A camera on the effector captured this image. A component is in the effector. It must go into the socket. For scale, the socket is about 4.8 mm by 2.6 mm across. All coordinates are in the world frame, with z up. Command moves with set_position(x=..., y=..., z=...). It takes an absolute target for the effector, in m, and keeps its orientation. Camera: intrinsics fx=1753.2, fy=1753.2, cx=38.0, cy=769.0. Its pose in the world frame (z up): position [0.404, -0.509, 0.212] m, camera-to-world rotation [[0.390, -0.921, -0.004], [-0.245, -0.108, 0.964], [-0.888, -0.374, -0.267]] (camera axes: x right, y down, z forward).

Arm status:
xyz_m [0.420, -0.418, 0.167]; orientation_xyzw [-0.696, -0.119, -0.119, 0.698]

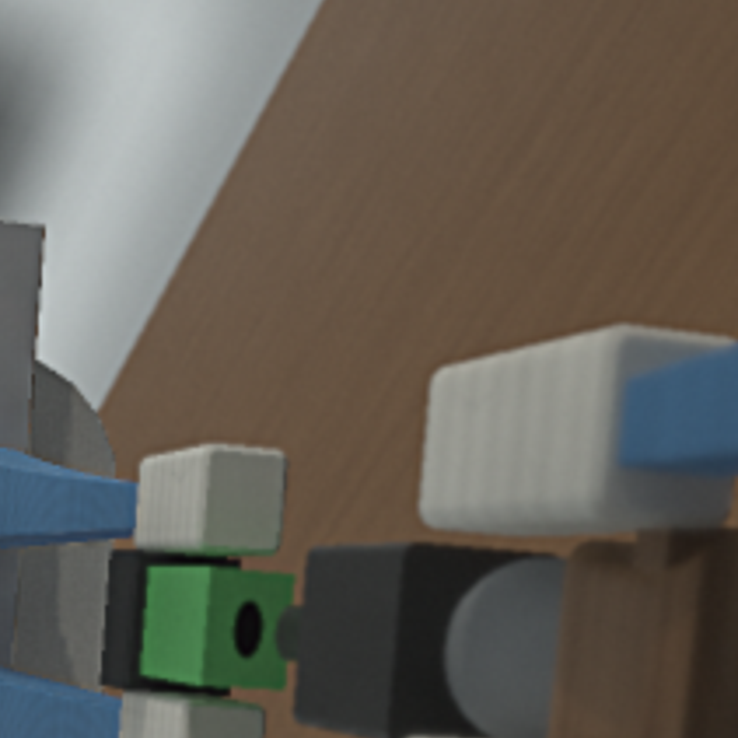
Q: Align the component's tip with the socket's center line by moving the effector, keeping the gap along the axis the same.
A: set_position(x=0.420, y=-0.418, z=0.167)
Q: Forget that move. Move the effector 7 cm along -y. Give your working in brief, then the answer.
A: Now at [0.420, -0.418, 0.167]
Move by [0.000, -0.070, 0.000]
x: 0.420 + 0.000 = 0.420
y: -0.418 - 0.070 = -0.488
z: 0.167 + 0.000 = 0.167
Answer: set_position(x=0.420, y=-0.488, z=0.167)
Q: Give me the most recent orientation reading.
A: [-0.696, -0.119, -0.119, 0.698]
